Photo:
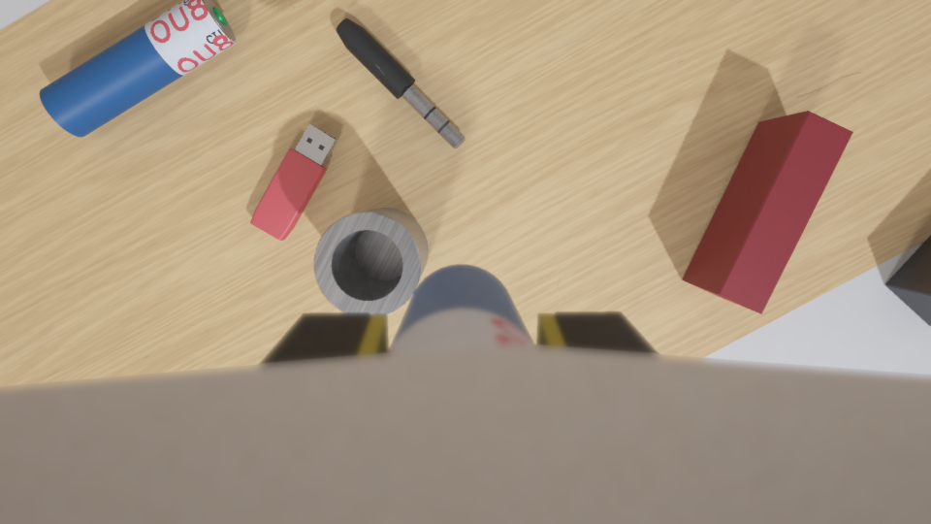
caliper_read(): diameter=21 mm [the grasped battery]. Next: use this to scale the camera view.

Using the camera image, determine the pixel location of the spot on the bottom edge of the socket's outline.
x=367, y=301
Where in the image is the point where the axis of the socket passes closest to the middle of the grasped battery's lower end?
x=306, y=315
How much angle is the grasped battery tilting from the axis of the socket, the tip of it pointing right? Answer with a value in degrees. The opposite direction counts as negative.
0
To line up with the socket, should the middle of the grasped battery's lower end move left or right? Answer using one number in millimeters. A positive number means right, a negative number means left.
-30.4
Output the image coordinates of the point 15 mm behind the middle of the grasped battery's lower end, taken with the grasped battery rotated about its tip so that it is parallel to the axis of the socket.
x=461, y=334
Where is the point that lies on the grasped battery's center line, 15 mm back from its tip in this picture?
x=461, y=334
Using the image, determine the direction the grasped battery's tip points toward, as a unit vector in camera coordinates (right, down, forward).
[-0.02, -0.11, 0.99]
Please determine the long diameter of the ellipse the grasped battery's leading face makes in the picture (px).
106
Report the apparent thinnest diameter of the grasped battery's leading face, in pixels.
103
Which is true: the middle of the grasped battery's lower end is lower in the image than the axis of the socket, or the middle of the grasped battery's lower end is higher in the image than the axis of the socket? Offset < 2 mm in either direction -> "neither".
neither
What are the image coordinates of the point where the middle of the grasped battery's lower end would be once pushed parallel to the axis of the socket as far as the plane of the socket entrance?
x=460, y=266
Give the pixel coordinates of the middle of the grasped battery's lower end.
x=461, y=316
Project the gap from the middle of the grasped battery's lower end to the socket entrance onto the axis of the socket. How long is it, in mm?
Hard to tell when looking along the axis: roughly 68 to 89 mm. A look from the side would help.
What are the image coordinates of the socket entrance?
x=367, y=265
